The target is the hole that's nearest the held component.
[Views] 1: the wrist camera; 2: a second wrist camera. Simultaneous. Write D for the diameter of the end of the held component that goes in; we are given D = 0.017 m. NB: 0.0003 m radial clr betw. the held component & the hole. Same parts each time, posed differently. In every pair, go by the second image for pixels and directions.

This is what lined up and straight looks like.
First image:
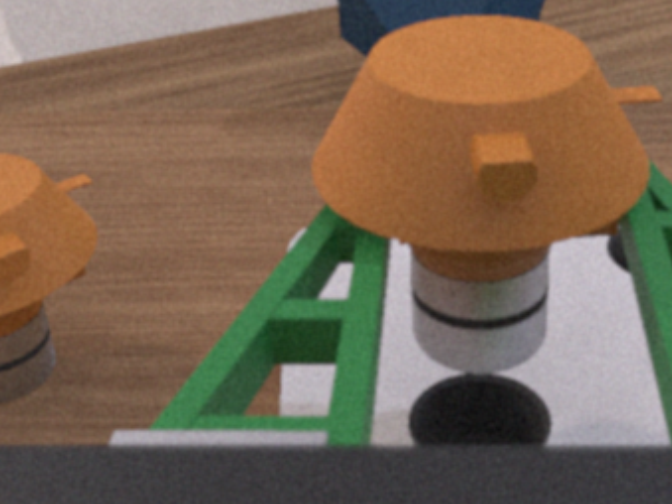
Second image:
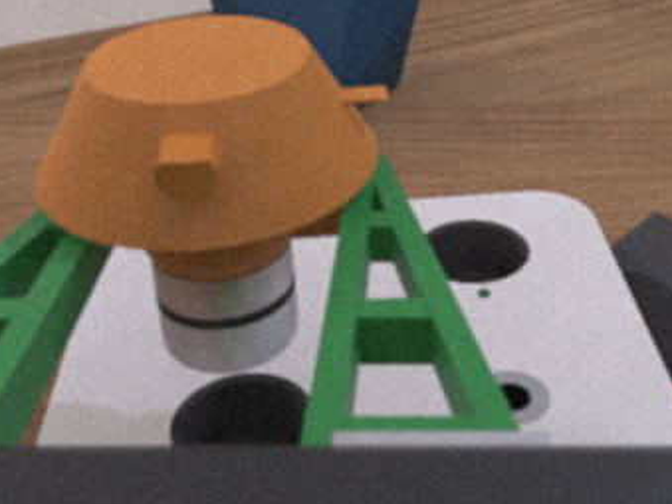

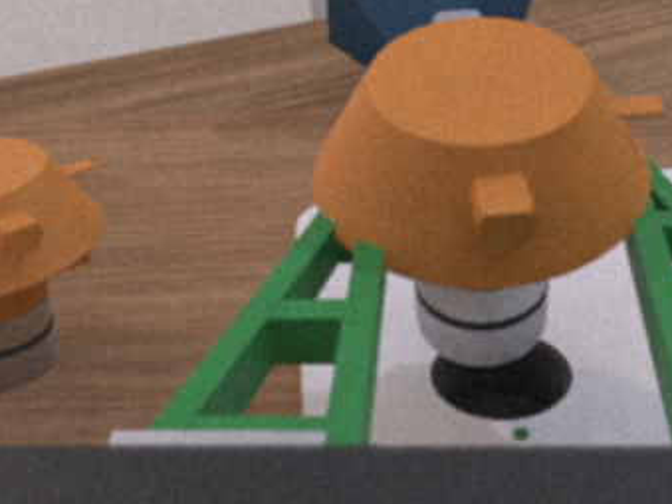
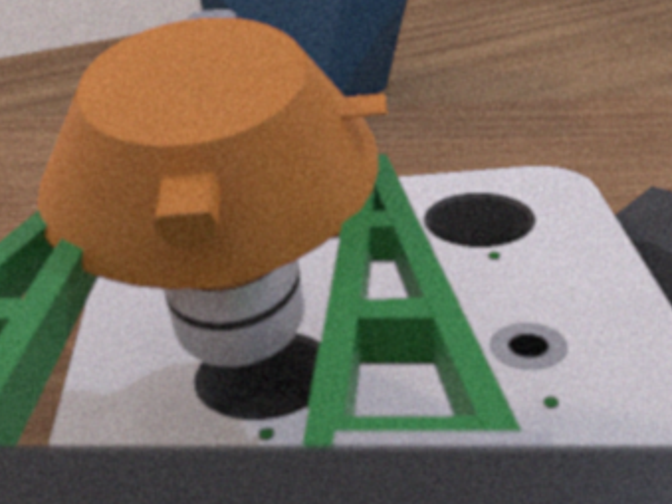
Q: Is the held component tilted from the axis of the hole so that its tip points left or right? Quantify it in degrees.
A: 3° right
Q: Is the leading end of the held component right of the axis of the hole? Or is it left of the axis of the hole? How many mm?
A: 2.6 mm left
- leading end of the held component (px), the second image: [240, 317]
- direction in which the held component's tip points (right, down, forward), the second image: [0.03, 0.81, 0.59]

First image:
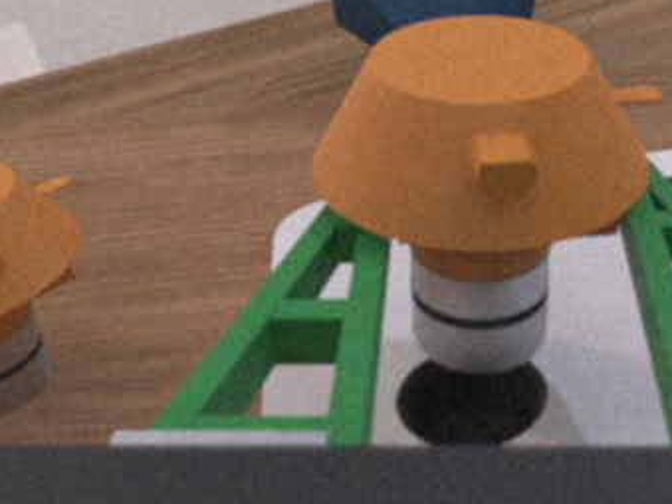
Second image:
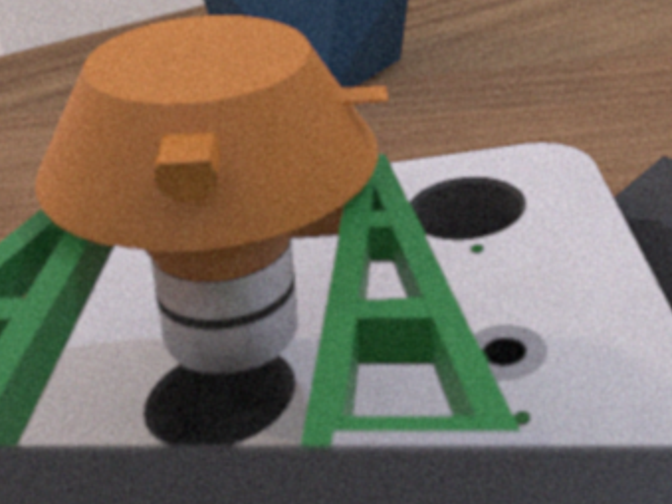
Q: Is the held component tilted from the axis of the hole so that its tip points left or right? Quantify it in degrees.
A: 5° left
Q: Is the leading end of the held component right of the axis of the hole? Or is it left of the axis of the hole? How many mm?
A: 3.2 mm right
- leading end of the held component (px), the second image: [231, 331]
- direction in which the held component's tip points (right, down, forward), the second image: [0.02, 0.90, 0.44]

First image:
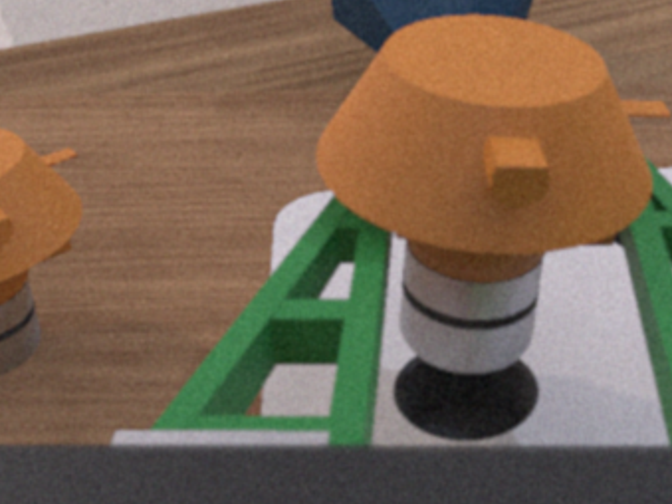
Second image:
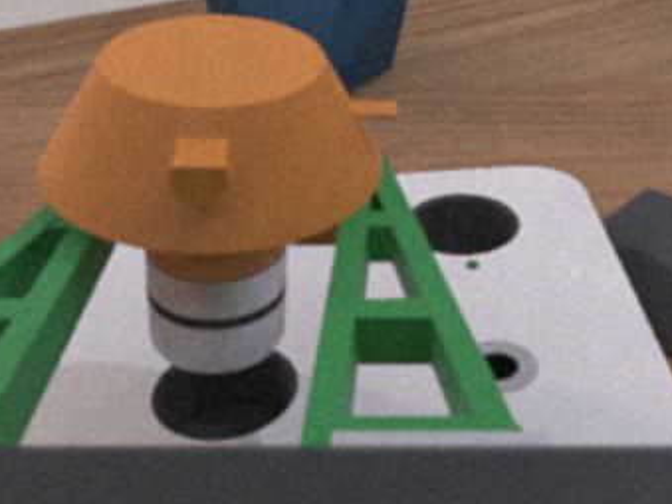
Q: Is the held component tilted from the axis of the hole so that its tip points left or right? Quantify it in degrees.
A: 5° left
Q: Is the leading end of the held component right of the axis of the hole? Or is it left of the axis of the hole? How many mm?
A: 0.0 mm
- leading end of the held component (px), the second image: [218, 330]
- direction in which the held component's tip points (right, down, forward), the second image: [-0.08, 0.89, 0.44]

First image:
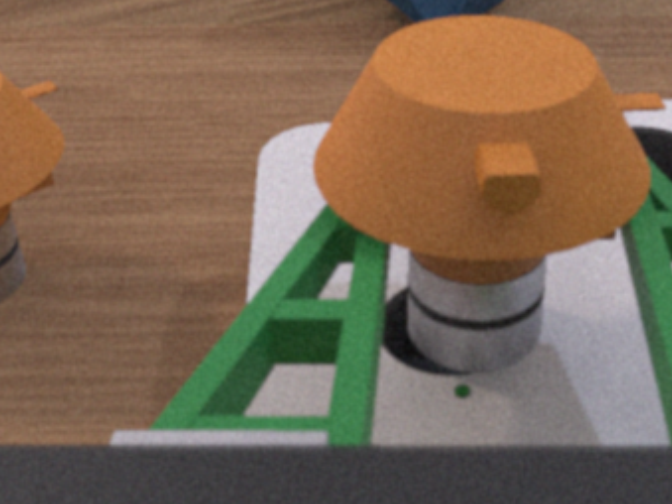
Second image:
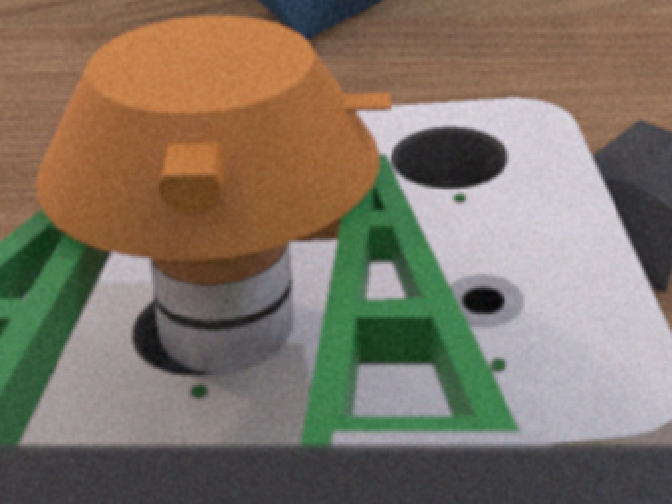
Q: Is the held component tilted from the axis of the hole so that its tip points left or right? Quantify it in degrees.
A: 2° left
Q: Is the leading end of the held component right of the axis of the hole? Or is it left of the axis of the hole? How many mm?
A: 2.5 mm right
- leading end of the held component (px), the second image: [228, 328]
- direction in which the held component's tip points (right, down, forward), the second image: [-0.02, 0.88, 0.47]
